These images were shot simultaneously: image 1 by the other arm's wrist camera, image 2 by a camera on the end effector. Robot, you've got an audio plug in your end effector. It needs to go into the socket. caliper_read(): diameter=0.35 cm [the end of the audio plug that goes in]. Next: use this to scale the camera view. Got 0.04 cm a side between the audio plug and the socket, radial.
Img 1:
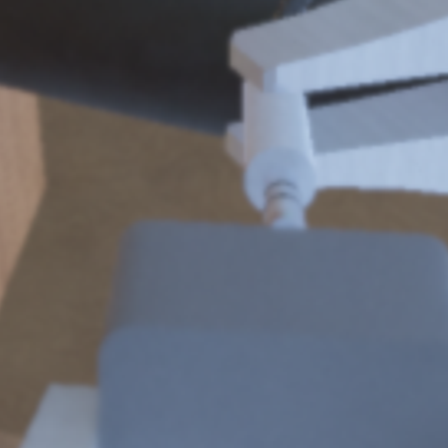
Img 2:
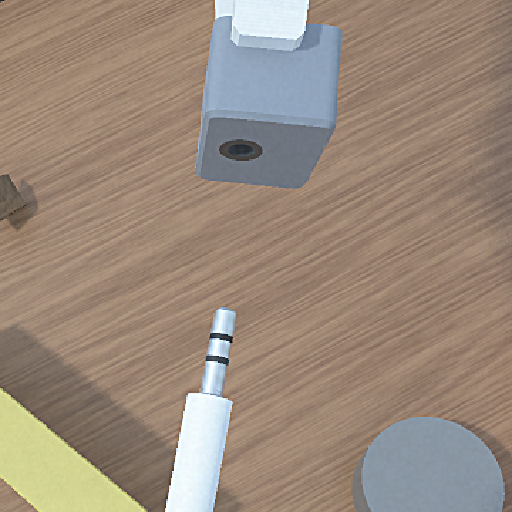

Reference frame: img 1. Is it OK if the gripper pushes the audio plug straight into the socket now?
No. Swing the audio plug's tail end 5° closer to the camera, pivoting on its tip. Then push it straight in.
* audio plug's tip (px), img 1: (284, 231)
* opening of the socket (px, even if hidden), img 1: (293, 389)
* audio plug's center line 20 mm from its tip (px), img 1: (279, 162)
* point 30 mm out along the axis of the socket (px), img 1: (283, 215)
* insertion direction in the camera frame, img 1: [-0.06, 0.32, -0.94]
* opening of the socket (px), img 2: (240, 150)
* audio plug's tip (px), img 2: (226, 309)
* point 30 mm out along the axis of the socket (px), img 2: (224, 332)
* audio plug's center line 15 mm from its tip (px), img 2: (208, 404)
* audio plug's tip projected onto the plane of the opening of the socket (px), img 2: (241, 150)
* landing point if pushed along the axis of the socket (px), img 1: (293, 388)
